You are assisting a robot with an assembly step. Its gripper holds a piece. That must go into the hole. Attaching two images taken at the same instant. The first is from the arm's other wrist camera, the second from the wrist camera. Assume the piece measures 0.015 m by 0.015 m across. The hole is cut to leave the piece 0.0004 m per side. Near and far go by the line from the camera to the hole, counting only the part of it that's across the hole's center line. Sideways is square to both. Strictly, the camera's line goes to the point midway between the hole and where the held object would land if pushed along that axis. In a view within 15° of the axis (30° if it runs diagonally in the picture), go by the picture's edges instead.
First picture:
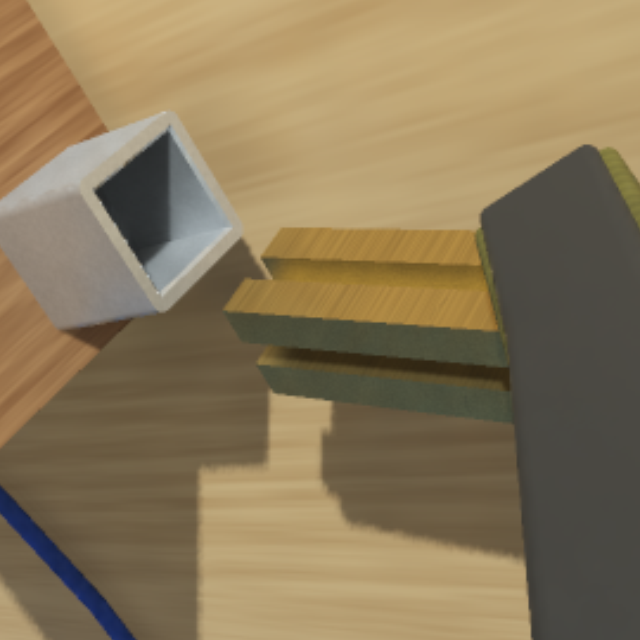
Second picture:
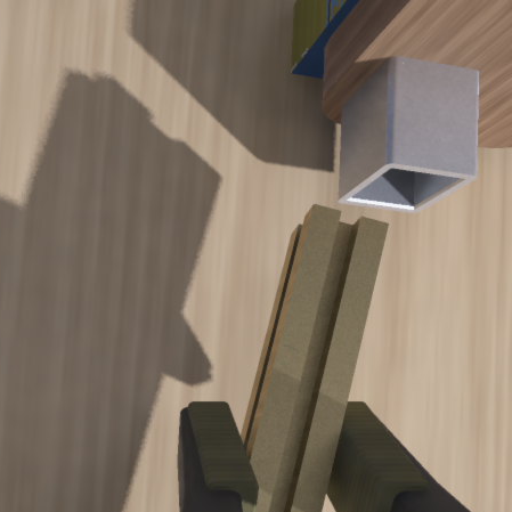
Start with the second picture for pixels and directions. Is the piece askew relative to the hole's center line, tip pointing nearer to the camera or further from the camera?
further
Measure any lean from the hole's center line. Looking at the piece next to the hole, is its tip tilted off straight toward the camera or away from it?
Its tip is tilted off away from the camera.
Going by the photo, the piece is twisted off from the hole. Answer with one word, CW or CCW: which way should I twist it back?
CW
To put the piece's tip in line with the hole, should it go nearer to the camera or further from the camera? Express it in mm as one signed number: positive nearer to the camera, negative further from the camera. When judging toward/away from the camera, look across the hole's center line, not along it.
-10.6
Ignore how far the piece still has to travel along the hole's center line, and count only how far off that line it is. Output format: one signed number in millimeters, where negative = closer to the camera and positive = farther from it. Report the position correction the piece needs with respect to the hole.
10.6
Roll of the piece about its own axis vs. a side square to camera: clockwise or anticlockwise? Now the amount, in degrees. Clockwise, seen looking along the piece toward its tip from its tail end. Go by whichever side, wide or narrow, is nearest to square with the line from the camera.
clockwise, 15°
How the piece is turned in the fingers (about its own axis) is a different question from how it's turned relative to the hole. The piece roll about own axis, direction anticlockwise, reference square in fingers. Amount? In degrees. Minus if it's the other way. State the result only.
0
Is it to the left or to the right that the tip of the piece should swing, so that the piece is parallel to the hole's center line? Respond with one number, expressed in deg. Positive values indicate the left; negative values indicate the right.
+10
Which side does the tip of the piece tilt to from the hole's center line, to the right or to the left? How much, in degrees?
right, 10°
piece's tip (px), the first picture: (277, 310)
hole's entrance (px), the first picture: (166, 209)
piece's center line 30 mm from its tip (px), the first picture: (484, 325)
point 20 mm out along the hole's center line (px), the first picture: (271, 180)
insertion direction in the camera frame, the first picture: [-0.71, 0.15, 0.69]
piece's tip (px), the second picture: (337, 229)
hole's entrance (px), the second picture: (403, 190)
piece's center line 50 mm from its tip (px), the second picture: (280, 463)
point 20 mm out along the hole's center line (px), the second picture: (400, 281)
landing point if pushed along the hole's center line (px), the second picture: (339, 174)
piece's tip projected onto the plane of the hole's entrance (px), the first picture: (217, 320)
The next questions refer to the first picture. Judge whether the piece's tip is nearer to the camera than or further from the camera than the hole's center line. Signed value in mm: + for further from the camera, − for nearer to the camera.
+4.5
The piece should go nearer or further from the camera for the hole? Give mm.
Nearer, 4.5 mm.
